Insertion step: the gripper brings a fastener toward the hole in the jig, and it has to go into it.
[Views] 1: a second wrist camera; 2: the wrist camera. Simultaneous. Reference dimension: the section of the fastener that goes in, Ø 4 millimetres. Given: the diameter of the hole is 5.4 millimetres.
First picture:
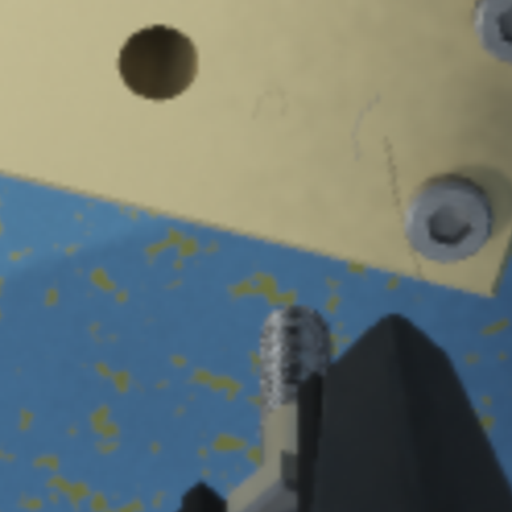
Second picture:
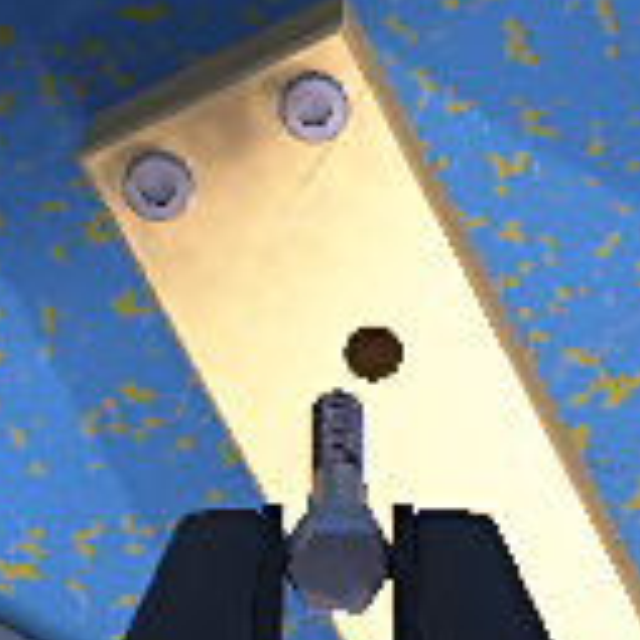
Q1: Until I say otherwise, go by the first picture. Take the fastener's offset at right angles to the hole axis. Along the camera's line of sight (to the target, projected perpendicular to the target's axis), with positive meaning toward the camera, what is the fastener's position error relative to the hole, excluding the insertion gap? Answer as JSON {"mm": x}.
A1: {"mm": -2.7}
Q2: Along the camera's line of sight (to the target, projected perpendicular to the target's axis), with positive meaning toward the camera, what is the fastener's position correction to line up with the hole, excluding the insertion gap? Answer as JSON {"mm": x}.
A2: {"mm": 2.7}
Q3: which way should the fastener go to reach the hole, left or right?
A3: left
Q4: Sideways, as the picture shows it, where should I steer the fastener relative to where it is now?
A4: Further left
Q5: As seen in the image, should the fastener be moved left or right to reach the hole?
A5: Left
